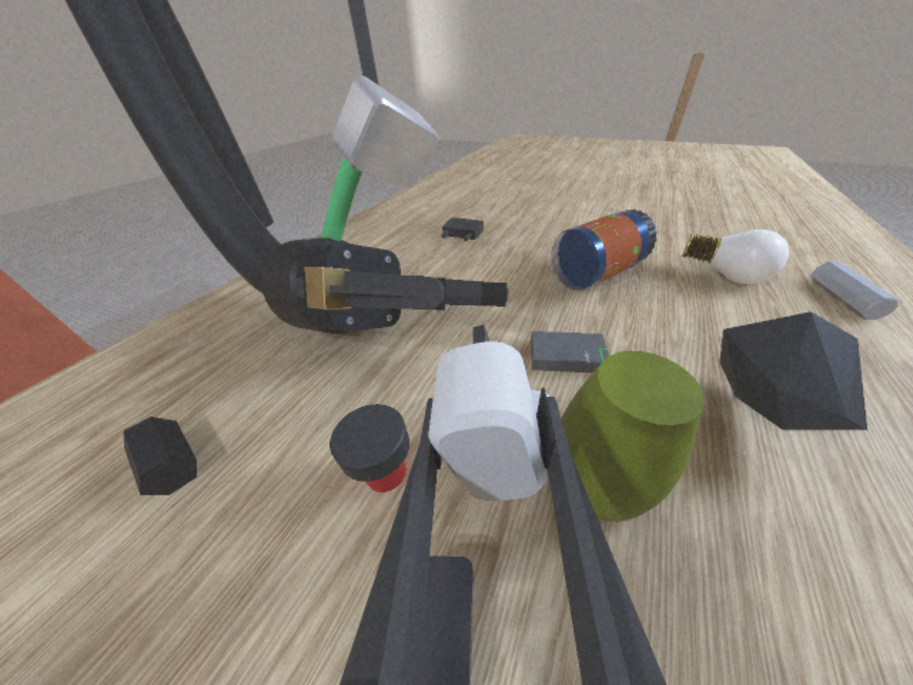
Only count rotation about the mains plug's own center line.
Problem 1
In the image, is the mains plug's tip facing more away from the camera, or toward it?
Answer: away

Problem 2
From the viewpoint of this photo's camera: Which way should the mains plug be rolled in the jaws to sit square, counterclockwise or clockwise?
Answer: clockwise

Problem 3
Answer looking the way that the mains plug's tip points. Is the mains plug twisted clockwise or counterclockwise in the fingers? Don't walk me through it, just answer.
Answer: counterclockwise

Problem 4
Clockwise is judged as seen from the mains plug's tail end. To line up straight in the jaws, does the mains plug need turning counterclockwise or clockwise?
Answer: clockwise
